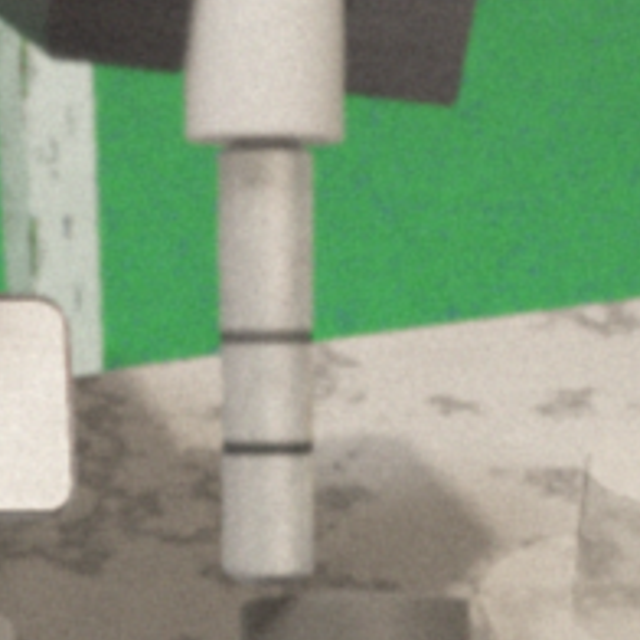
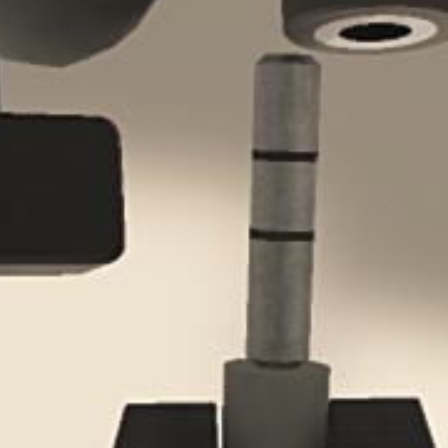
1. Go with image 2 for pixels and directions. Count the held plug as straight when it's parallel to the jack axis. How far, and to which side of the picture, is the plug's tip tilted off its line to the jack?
4° to the right
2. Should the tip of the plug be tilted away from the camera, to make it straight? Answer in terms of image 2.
Yes
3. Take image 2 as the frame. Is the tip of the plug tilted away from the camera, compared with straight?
No
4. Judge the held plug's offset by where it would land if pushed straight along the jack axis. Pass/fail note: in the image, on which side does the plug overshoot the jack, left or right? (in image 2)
Left
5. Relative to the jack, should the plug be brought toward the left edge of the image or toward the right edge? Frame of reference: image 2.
It should be brought toward the right edge.
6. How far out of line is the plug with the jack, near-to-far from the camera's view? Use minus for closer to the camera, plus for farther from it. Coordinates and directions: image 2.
+3 mm
